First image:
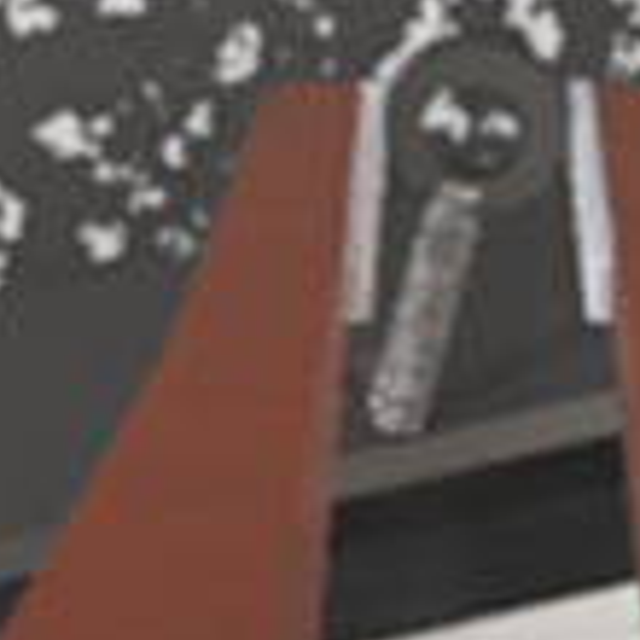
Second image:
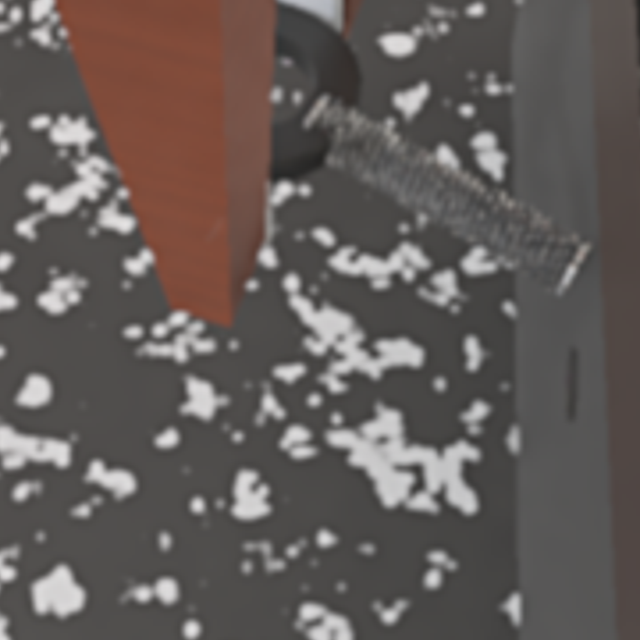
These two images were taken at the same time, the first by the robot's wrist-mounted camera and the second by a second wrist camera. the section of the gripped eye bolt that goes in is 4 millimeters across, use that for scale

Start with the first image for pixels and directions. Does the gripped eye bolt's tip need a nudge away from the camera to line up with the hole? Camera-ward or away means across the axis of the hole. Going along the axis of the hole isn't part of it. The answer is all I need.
yes
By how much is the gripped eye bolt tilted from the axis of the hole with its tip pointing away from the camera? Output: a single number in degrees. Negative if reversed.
+10.0
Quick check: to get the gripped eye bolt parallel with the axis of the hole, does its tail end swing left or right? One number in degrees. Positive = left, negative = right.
+28.8
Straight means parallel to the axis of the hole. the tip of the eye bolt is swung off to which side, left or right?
left
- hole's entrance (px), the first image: (363, 372)
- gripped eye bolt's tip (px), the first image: (396, 415)
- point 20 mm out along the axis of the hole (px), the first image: (289, 138)
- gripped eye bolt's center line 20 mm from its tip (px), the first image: (462, 175)
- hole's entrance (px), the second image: (571, 384)
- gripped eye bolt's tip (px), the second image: (577, 270)
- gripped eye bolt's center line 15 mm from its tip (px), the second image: (375, 155)
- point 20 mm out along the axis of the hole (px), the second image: (277, 371)
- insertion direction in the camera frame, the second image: [1.00, 0.04, -0.06]
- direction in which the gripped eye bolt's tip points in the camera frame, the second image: [0.83, 0.51, -0.22]
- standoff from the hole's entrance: 1.0 mm
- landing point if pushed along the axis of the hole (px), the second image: (593, 271)
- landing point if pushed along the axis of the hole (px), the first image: (400, 427)
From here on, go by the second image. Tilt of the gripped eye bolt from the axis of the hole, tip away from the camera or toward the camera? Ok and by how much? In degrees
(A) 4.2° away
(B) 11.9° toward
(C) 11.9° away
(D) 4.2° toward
B
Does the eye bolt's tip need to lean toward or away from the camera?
It needs to lean away from the camera.
